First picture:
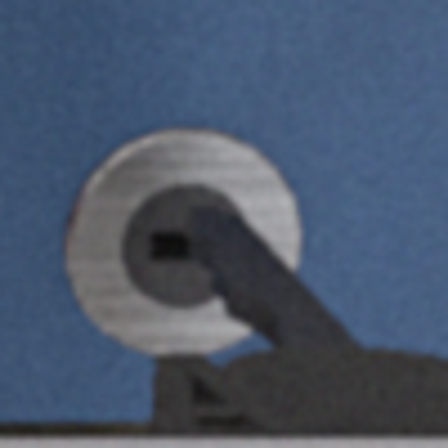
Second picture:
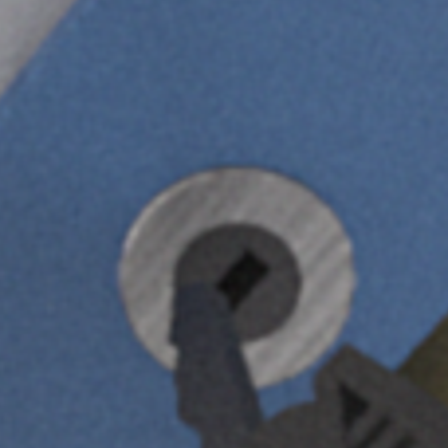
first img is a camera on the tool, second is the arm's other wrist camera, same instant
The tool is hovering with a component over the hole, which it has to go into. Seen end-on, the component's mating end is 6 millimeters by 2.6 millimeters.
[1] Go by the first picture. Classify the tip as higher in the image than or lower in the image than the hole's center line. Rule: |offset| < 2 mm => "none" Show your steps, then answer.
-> Tip at [197, 219], hole at [185, 246]
Gap along the axis ≈ 8.2 mm
Pushed straight in, it lands at [170, 199]
Its miss has a component of 46.6 px up in the image
Scale that way ≈ 10.62 px/mm
Offset = 46.6 / 10.62 = 4.4 mm
Answer: higher

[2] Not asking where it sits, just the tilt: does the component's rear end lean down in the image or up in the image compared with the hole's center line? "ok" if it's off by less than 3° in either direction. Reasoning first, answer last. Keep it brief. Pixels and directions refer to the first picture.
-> Tip at [197, 219]
30 mm back along its center line: [326, 372]
If it were straight, that would be at [326, 314]
The difference has a component of 58.8 px down in the image
At about 13.81 px/mm, that's 58.8 / 13.81 = 4.3 mm
Its rear end leans asin(4.3 / 30) = 8° that way, so its tip points up in the image
Answer: down
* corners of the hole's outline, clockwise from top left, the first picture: [151, 229], [222, 229], [220, 262], [149, 262]
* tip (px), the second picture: [188, 299]
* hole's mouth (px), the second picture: [237, 284]
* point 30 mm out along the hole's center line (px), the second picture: [246, 423]
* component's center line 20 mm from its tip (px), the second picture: [218, 413]
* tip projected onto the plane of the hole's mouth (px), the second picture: [188, 268]

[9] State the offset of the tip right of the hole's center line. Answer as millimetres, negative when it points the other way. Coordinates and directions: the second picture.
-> -4.4

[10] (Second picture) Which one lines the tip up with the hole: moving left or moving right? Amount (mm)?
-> right, 4.4 mm
